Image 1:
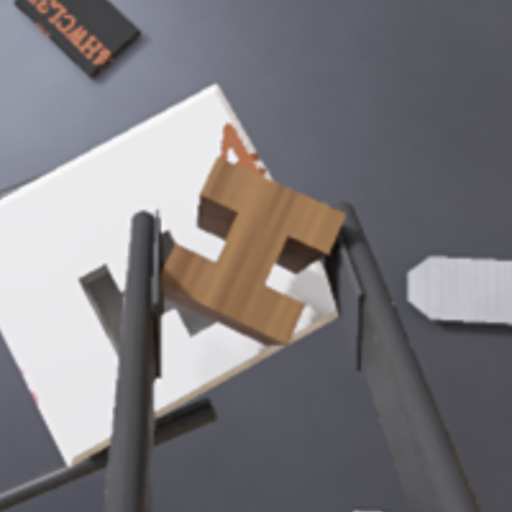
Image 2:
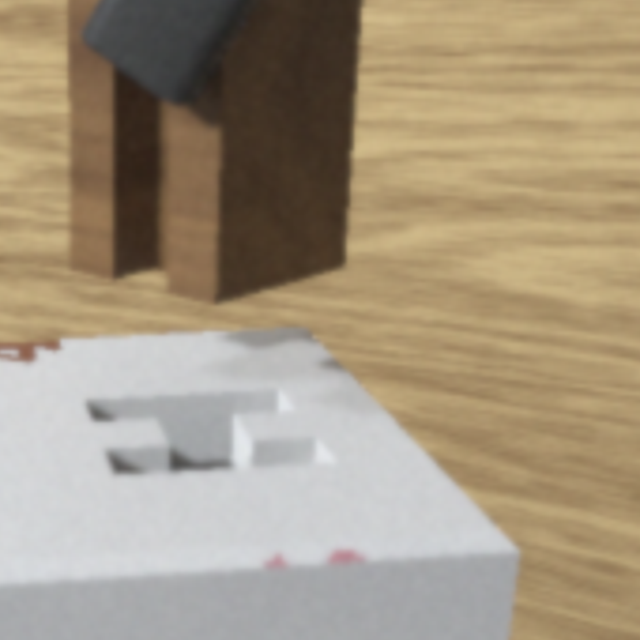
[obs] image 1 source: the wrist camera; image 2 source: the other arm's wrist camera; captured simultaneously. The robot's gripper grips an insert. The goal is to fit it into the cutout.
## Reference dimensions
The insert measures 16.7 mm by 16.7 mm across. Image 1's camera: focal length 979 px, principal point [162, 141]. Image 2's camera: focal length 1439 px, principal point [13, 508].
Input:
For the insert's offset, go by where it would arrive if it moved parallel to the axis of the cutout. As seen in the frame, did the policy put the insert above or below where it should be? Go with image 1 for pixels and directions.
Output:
Above
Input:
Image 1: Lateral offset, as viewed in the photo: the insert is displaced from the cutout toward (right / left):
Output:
Right
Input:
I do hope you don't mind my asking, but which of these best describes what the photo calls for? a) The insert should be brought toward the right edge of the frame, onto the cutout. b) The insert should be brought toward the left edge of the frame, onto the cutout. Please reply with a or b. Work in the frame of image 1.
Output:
b
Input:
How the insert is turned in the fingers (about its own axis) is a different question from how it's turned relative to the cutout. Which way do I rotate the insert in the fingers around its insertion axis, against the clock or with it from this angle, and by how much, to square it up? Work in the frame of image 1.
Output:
Against the clock, 27.6°
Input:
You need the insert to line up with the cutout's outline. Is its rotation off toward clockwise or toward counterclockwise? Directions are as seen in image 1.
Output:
It's off toward counterclockwise.
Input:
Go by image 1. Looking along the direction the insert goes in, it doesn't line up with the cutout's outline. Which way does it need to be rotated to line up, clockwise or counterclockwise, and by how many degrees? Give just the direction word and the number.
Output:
clockwise 36.1
